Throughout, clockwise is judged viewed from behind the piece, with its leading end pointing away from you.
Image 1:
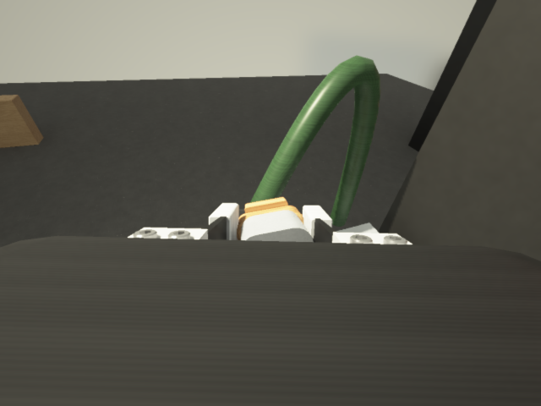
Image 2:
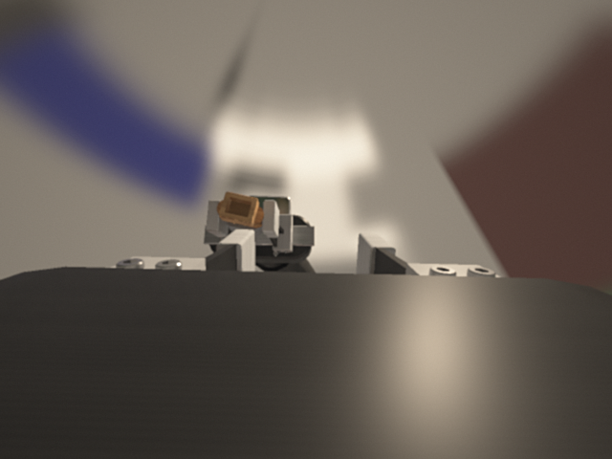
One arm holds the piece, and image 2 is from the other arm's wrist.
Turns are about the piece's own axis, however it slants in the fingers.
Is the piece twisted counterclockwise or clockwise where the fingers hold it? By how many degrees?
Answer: counterclockwise, 11°
